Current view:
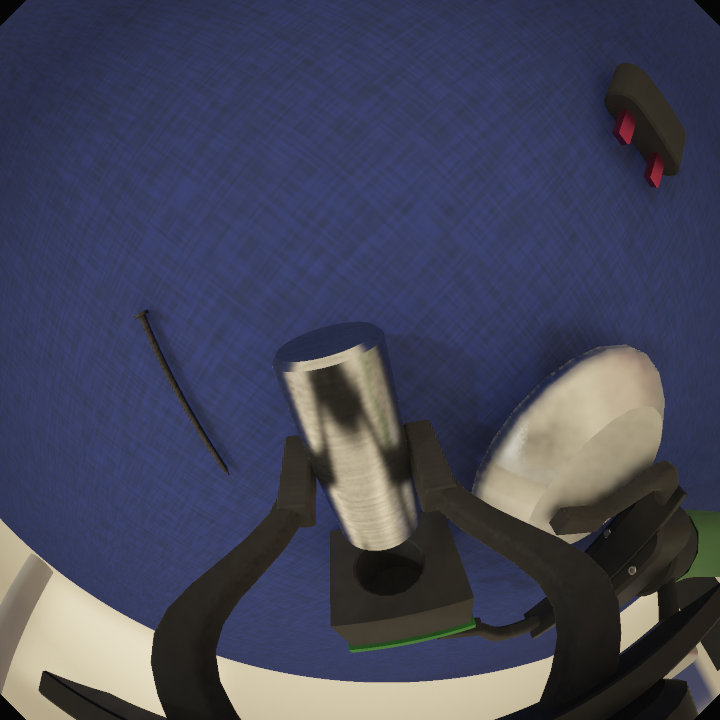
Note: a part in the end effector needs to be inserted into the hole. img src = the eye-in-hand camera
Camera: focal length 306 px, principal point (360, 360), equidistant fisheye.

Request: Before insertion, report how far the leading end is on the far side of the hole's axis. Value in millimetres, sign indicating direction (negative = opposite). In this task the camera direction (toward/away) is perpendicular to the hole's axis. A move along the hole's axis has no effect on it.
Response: +1.1

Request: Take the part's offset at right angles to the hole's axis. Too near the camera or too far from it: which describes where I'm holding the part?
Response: Too far from it.

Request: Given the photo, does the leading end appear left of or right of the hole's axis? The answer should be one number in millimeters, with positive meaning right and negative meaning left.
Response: +2.4

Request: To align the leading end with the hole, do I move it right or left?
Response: Left

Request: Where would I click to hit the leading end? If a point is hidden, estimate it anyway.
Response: (380, 520)

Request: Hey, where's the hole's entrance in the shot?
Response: (388, 564)

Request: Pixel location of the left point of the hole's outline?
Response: (355, 574)

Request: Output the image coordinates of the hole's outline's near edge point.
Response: (398, 592)

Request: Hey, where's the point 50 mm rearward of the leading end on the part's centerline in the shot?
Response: (337, 380)

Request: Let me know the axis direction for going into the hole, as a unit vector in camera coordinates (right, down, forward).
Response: [0.23, 0.90, 0.36]

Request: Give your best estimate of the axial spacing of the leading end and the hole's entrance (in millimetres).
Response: 26.5 mm

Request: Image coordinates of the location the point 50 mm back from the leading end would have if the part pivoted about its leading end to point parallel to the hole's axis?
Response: (337, 380)
